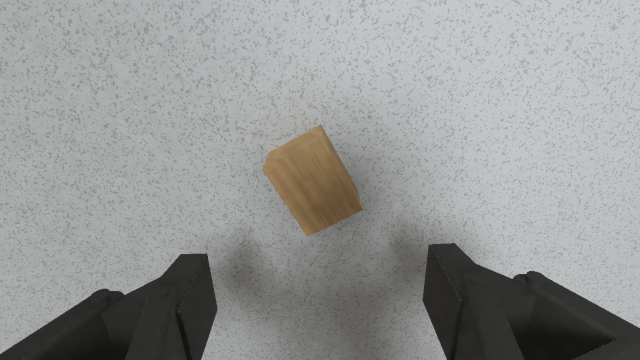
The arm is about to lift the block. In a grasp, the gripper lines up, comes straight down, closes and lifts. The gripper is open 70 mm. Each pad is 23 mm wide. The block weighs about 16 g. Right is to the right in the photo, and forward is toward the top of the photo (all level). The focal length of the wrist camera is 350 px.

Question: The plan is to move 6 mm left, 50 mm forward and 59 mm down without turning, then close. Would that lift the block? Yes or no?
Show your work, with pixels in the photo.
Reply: Open fingertips: (220, 96) and (384, 91)
Their height above the table: 12 mm
Way in: clear.
Between the pads: nothing. They close 5 mm to the side of it.
Answer: No
